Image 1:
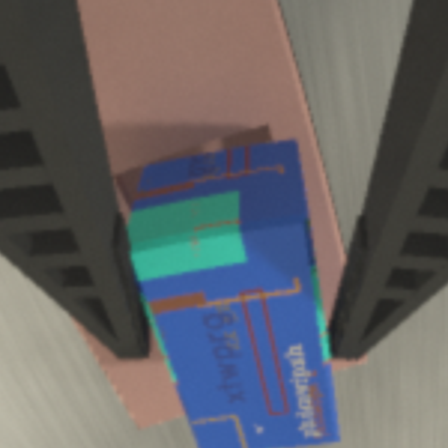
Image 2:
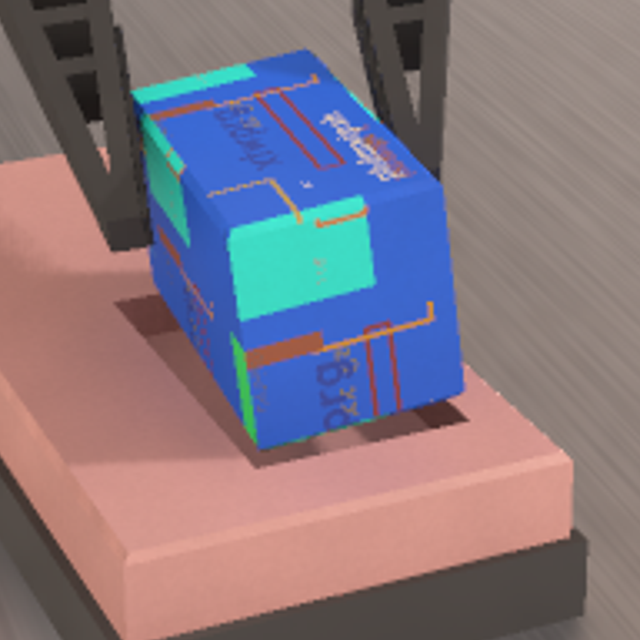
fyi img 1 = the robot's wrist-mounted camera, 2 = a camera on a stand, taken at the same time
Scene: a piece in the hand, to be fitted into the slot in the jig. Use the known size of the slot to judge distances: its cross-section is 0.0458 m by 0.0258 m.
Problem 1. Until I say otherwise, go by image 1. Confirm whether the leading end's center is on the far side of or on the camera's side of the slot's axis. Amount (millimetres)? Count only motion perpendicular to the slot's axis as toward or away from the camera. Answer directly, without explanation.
camera's side, 0.3 mm
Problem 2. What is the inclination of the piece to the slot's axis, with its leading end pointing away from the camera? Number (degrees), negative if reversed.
-1
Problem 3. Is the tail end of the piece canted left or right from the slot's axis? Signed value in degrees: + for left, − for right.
7
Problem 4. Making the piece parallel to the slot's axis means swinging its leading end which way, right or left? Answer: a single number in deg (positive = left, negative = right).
7
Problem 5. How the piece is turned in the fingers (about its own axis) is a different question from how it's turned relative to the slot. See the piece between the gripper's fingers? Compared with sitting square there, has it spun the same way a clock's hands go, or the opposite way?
It has spun the opposite way to a clock's hands, by 12°.
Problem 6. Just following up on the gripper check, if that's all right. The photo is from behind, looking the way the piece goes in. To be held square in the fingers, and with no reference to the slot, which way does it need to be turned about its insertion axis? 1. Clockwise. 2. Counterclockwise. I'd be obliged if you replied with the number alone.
1
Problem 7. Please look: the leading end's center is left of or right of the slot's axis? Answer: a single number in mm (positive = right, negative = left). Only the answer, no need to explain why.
2.5
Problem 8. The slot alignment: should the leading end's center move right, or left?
left
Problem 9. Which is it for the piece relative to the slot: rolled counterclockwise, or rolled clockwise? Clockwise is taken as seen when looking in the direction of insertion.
clockwise
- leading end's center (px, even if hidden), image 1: [246, 259]
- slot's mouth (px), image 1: [231, 258]
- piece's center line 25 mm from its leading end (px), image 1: [246, 349]
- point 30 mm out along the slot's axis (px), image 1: [253, 363]
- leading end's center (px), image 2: [301, 340]
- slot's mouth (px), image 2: [282, 358]
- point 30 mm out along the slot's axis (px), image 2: [279, 117]
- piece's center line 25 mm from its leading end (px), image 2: [274, 146]
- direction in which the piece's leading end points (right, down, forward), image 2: [0.12, 0.91, 0.41]
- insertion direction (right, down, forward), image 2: [0.00, 0.93, 0.36]
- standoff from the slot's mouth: 1.8 mm
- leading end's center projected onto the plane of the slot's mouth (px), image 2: [301, 354]
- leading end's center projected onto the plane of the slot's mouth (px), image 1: [244, 254]
